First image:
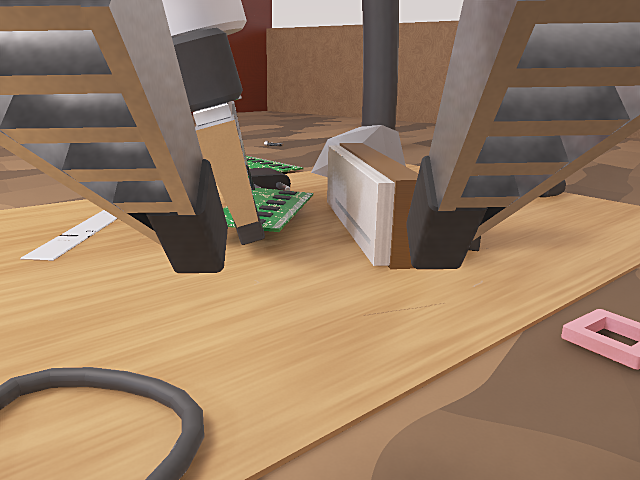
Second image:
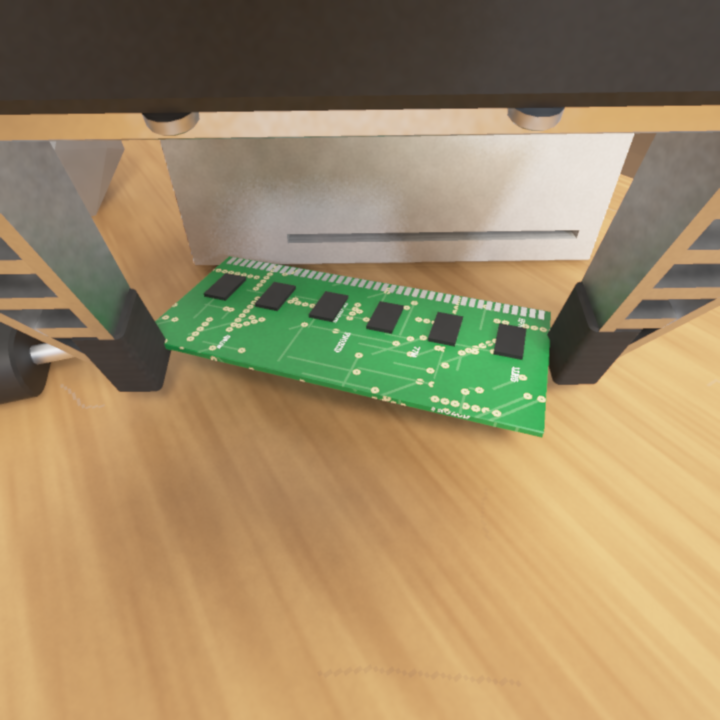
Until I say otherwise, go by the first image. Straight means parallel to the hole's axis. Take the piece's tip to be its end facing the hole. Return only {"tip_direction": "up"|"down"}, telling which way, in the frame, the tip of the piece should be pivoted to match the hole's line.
{"tip_direction": "up"}
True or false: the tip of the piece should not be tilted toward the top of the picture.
False
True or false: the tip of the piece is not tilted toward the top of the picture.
True
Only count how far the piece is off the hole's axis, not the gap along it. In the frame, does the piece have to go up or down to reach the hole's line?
It has to go down in the frame.
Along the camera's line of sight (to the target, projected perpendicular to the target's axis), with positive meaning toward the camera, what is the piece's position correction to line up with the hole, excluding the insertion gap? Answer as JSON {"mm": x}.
{"mm": 17.4}
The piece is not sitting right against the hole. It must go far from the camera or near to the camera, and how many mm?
Near to the camera, by 17.4 mm.
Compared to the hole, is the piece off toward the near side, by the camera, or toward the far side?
Toward the far side, 17.4 mm.
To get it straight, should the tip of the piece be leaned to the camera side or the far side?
Lean it 19° to the far side.
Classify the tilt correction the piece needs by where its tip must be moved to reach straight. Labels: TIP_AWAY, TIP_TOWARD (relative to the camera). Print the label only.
TIP_AWAY
